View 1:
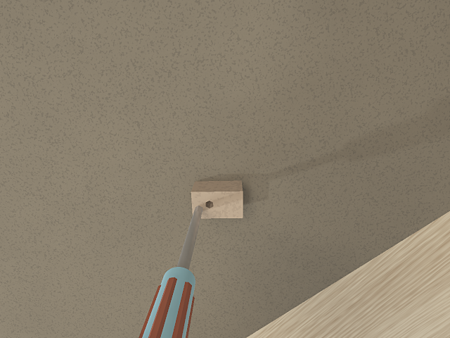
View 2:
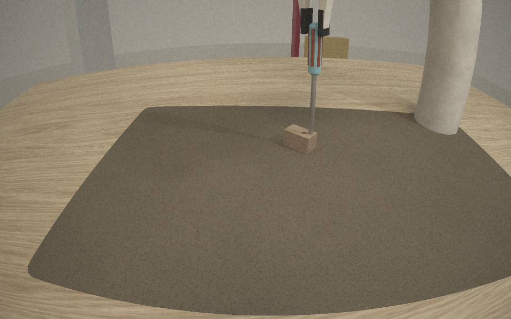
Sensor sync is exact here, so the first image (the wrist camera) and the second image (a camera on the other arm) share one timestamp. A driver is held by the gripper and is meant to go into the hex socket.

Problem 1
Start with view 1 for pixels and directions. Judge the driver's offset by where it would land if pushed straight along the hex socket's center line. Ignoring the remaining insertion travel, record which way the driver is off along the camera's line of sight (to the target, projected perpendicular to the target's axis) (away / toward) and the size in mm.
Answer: Away, 4 mm
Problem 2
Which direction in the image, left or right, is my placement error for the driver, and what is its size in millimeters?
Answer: Left, 6 mm
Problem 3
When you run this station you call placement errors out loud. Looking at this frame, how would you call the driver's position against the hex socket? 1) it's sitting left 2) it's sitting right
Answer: 1
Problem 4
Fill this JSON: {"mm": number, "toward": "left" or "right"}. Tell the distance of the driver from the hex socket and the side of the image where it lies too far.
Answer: {"mm": 6, "toward": "left"}
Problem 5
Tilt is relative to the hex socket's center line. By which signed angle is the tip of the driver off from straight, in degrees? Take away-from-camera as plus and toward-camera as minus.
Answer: +4°
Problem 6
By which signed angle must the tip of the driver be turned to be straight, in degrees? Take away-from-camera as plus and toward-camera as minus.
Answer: -4°
